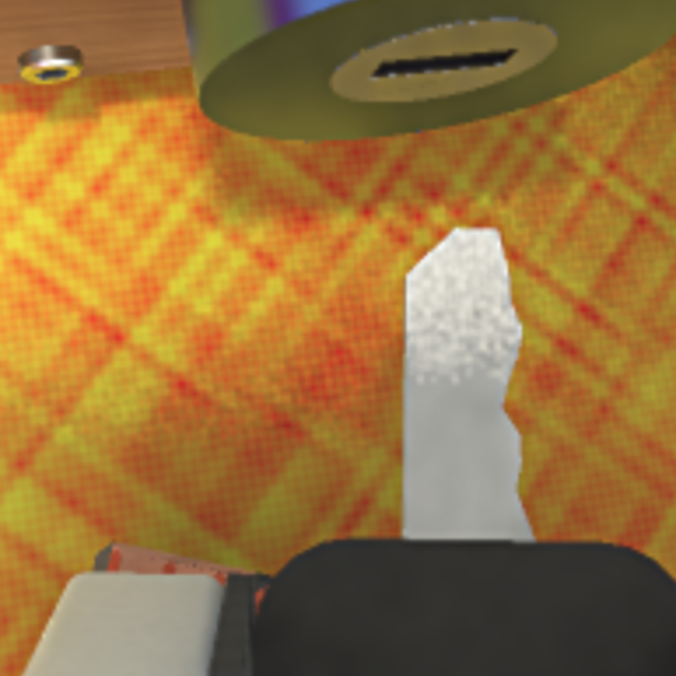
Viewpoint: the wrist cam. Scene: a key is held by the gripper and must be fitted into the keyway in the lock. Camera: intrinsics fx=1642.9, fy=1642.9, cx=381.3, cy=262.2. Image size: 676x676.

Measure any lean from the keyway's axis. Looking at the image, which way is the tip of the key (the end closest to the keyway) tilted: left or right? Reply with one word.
right
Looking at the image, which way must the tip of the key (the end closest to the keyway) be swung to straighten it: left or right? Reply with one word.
left
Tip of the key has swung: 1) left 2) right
2
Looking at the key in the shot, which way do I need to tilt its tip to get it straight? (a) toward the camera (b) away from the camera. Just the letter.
a
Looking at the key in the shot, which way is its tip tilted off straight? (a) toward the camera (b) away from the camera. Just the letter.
b
